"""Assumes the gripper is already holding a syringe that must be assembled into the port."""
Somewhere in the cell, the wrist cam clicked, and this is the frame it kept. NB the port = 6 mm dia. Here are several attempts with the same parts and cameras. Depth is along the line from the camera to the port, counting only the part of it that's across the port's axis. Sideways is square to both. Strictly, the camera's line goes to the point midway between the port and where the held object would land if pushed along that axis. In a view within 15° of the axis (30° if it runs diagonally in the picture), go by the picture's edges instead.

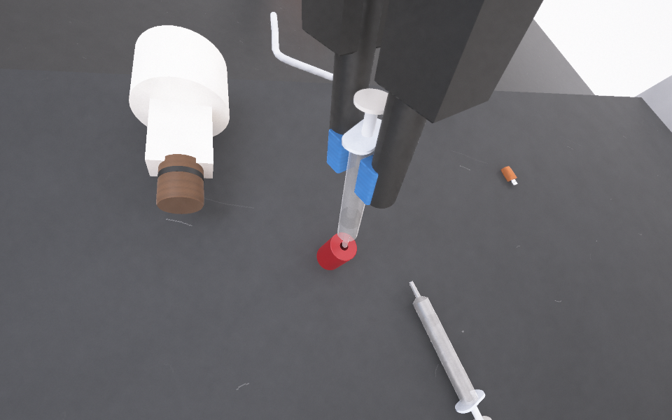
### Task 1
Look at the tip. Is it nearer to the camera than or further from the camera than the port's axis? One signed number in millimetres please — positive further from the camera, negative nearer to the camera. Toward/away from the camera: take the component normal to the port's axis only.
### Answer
0.2
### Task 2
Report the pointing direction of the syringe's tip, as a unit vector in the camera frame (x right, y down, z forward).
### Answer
[-0.08, 0.62, 0.78]
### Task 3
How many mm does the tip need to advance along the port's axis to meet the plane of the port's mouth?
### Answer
0.8 mm

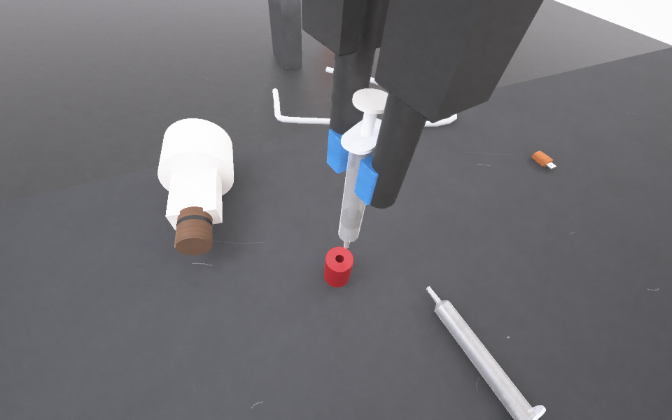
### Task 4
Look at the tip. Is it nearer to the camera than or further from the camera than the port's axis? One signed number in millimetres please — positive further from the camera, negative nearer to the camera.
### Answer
2.7
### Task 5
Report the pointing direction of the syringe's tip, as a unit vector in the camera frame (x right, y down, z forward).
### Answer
[-0.07, 0.62, 0.78]
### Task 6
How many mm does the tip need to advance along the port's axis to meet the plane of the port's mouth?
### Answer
12.9 mm

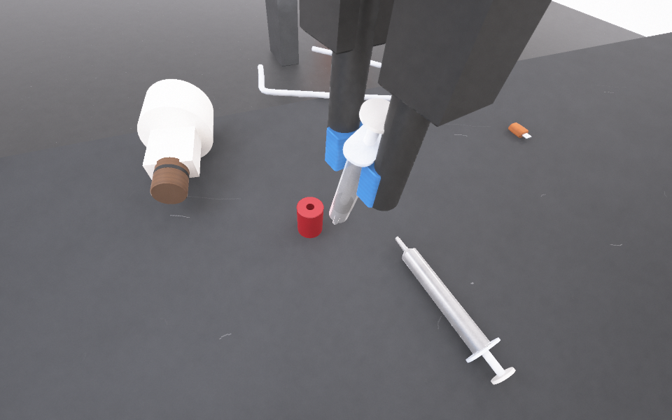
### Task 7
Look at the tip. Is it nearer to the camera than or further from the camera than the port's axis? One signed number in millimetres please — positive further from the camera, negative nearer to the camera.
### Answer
-12.9
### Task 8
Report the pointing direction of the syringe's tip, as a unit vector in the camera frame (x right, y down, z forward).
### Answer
[-0.16, 0.41, 0.90]
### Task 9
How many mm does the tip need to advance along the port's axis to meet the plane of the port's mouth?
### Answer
0.6 mm

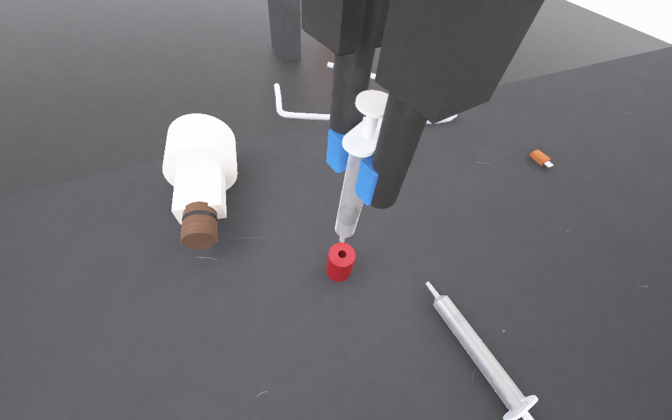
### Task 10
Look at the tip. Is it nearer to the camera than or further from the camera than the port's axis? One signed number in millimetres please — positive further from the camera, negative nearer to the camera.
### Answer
1.6
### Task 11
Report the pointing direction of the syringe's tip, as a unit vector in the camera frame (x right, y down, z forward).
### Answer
[-0.10, 0.57, 0.81]
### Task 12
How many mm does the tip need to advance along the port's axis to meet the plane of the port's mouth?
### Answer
15.2 mm

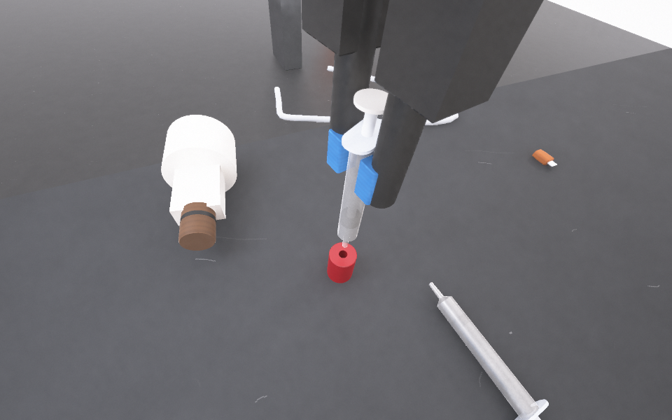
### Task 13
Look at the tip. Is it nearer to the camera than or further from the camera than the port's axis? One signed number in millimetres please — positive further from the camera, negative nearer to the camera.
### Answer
0.0
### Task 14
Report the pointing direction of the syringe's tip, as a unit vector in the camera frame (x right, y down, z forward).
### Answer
[-0.08, 0.62, 0.78]
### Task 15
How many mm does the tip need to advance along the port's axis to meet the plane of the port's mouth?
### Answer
11.4 mm

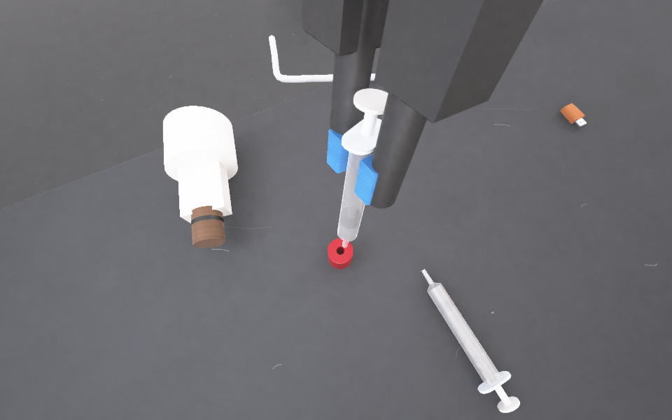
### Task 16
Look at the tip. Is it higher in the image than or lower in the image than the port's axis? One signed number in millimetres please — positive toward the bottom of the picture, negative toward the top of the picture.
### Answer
2.3
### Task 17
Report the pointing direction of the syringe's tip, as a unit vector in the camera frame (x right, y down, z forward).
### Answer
[-0.08, 0.62, 0.78]
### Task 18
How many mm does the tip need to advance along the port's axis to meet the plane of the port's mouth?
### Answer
Hard to tell from nearly end-on: probably 10 to 32 mm. A side view would help.

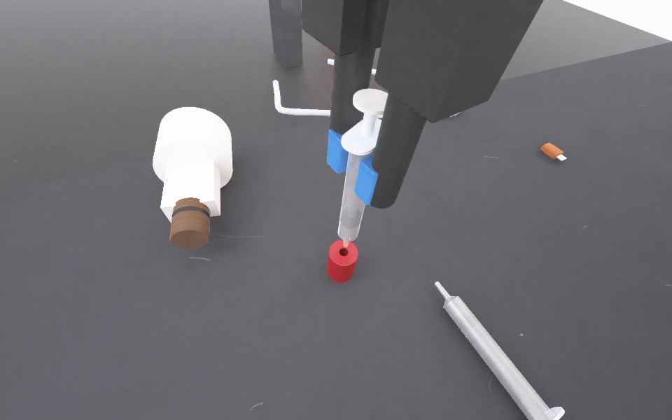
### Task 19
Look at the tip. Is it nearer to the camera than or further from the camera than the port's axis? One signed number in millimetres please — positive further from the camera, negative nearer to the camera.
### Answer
4.4
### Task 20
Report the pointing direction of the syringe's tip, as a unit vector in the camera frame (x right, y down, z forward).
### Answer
[-0.07, 0.61, 0.79]
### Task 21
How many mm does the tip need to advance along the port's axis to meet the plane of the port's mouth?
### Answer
1.5 mm

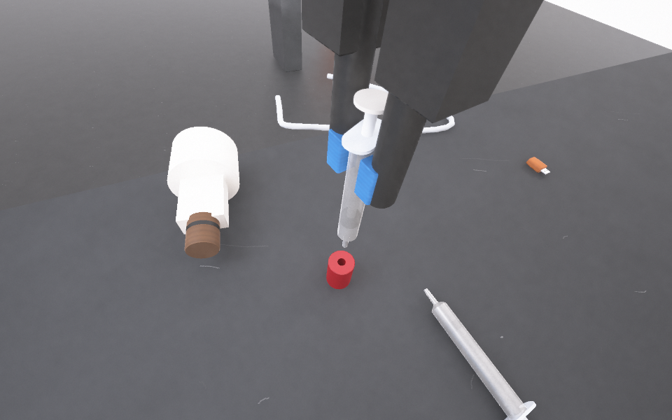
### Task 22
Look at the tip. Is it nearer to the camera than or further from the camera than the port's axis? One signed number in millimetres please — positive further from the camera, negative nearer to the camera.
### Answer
0.1
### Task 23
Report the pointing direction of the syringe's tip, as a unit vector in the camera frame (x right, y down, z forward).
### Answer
[-0.08, 0.62, 0.78]
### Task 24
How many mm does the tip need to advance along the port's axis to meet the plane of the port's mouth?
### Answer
22.8 mm
